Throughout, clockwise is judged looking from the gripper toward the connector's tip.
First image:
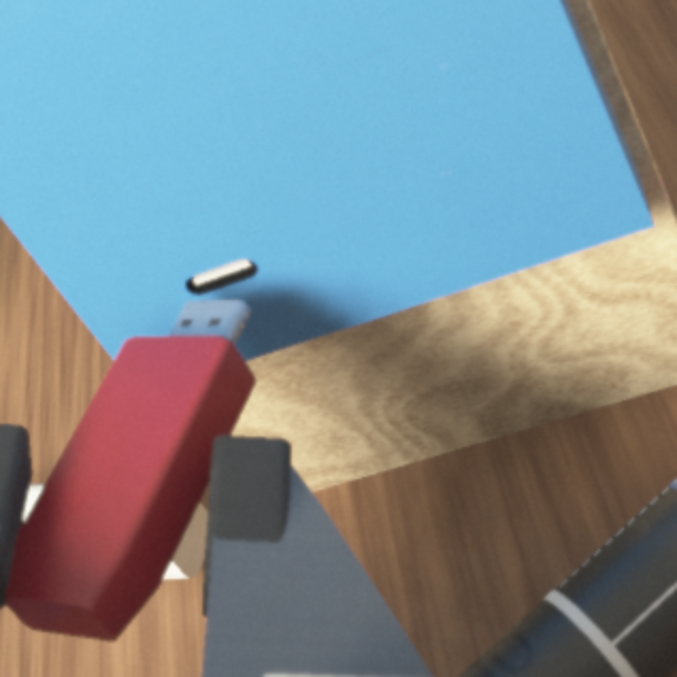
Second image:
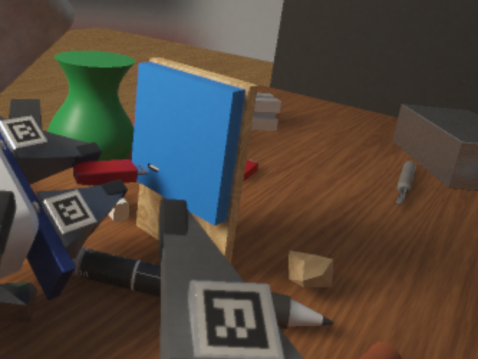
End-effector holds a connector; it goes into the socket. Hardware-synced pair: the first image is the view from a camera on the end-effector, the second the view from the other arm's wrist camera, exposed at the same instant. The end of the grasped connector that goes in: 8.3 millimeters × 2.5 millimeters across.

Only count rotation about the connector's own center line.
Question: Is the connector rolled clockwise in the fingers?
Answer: no
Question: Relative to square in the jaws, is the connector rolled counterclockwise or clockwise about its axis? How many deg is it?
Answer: counterclockwise, 30°
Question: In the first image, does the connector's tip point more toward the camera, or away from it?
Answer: away
